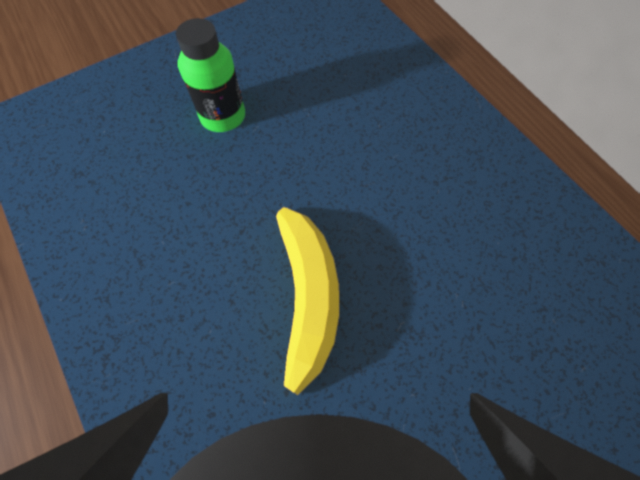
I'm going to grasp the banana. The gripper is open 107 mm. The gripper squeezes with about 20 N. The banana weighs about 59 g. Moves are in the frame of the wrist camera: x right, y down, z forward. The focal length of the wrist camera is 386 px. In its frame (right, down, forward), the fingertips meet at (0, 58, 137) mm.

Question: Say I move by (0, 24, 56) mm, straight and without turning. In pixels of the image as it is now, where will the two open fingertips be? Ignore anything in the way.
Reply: (211, 404) and (426, 404)

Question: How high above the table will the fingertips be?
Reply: 67 mm

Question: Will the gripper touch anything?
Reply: No.

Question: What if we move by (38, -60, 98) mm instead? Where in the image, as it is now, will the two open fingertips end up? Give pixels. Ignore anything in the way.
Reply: (294, 236) and (470, 237)

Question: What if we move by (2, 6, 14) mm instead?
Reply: (187, 402) and (460, 402)
